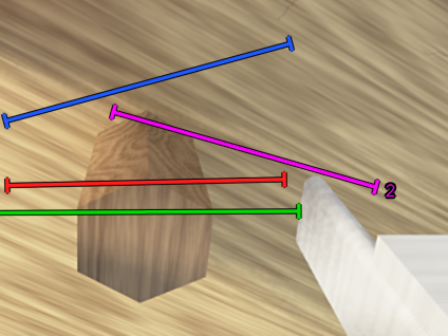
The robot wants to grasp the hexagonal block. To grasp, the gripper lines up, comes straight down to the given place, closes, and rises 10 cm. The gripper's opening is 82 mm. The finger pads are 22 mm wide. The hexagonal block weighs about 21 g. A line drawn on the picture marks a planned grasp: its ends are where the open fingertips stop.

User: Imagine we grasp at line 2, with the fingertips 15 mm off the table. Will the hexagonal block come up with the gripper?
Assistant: No
